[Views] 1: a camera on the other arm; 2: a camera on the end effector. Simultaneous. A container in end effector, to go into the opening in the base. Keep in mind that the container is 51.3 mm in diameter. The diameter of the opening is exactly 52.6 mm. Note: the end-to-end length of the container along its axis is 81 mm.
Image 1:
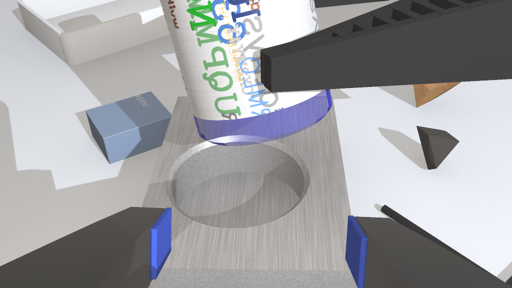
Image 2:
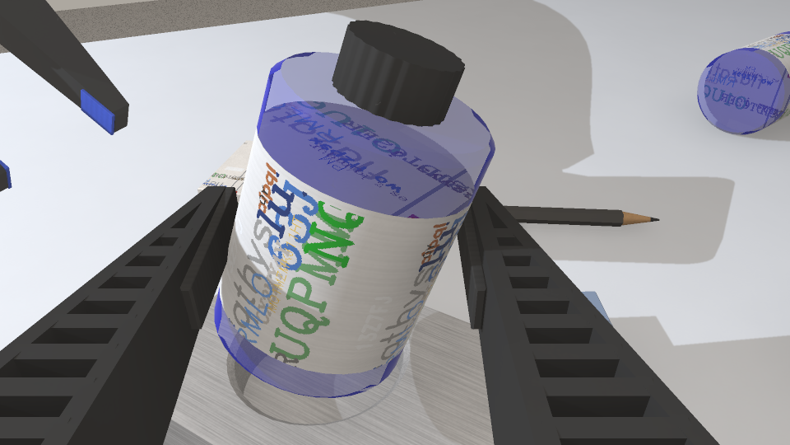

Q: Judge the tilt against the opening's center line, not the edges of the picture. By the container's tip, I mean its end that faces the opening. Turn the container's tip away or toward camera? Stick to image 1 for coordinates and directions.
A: away
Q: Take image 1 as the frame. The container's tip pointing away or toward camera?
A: toward
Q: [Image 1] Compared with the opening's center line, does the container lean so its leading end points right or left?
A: right
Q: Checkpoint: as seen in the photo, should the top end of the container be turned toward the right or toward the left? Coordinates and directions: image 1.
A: right
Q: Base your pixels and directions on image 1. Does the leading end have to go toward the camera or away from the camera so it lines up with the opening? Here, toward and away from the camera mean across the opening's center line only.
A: toward
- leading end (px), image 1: [265, 120]
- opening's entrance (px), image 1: [237, 176]
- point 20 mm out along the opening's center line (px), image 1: [235, 134]
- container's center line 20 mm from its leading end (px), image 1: [253, 69]
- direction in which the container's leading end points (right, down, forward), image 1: [0.22, 0.91, 0.35]
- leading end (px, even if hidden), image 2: [309, 327]
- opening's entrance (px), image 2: [319, 348]
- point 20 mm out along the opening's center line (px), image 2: [314, 300]
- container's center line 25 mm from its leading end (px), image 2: [334, 255]
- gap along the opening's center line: 21.9 mm
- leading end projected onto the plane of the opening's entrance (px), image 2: [315, 381]
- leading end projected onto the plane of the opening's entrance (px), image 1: [266, 165]
